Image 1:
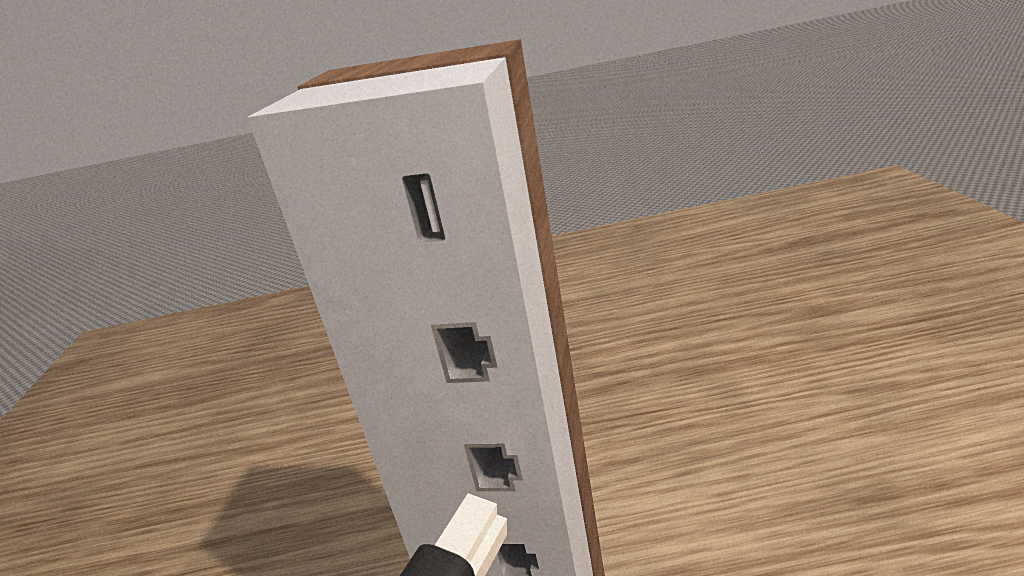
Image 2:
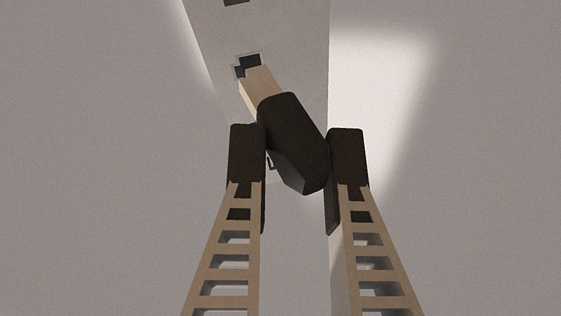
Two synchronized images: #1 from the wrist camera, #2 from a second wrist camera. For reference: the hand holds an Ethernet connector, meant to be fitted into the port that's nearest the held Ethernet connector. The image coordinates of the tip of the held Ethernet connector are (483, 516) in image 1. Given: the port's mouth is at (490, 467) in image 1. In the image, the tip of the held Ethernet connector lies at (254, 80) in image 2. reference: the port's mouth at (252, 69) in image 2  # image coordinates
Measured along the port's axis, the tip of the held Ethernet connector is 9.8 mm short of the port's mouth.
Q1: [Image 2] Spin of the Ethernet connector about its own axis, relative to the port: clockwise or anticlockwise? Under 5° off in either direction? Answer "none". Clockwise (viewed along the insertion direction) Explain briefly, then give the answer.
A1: Across its tip, its midline runs from (241, 84) to (267, 77)
Matched to the port, that would run from (242, 85) to (267, 75)
So it's rolled about 10° clockwise
=> Clockwise

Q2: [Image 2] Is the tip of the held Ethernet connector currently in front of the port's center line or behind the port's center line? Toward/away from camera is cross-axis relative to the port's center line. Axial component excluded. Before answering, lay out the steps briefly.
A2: Image 2: tip at (254, 80), port at (252, 69)
Image 1: tip at (483, 516), port at (490, 467)
Let g be the gap along the axis, d the offset away from image 2's camera, and s the offset to the right in image 2
s ≈ 0.2 mm
In image 2 it looks 3.6 mm out along the axis: 0.67 g + 0.74 d = 3.6
In image 1 it looks 9.8 mm out along the axis: 0.73 g - 0.64 d + 0.23 s = 9.8
Solving: g = 9.8 mm, d = -4.0 mm
=> In front

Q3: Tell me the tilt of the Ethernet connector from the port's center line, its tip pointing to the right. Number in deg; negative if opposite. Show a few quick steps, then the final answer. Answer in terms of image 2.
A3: Tip at (254, 80)
30 mm back along its center line: (297, 151)
If it were straight, that would be at (270, 158)
The difference has a component of 28.4 px to the right
At about 3.69 px/mm, that's 28.4 / 3.69 = 7.7 mm
Its rear end leans asin(7.7 / 30) = 15° that way, so its tip points to the left
=> -15

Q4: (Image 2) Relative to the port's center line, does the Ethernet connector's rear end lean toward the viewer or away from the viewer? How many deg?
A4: 1° away
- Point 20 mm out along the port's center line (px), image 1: (470, 544)
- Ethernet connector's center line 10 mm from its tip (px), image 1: (461, 555)
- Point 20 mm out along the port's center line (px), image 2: (260, 113)
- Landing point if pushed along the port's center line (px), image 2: (250, 59)
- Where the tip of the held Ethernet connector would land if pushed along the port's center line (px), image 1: (492, 481)

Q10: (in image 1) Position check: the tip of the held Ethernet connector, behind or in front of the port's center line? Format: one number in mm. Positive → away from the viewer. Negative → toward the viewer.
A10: 3.9
